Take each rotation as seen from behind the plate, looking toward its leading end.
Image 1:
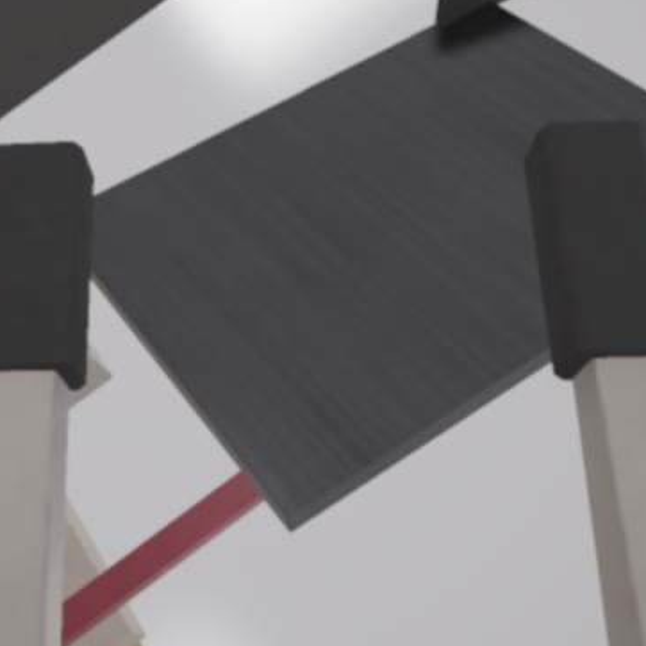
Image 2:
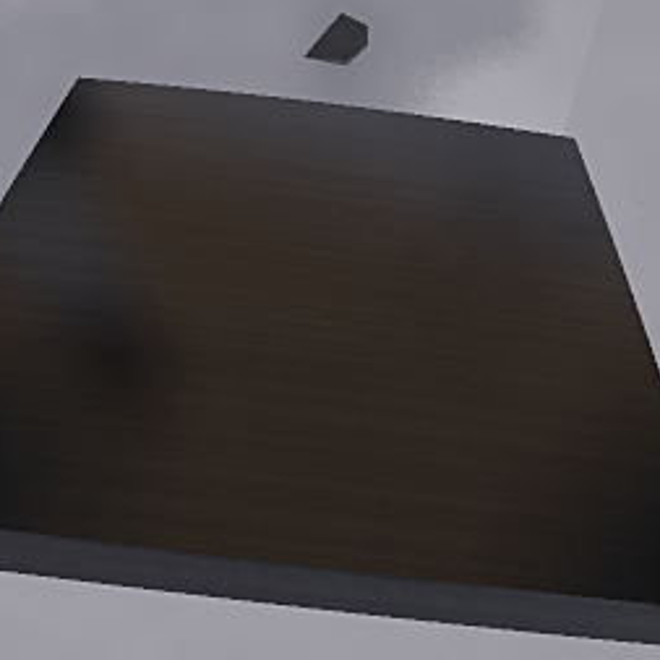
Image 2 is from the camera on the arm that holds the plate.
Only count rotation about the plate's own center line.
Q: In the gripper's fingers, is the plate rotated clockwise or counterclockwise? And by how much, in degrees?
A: clockwise, 6 degrees

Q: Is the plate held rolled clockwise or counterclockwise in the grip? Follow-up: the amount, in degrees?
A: clockwise, 6 degrees

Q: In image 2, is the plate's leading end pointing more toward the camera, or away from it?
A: away
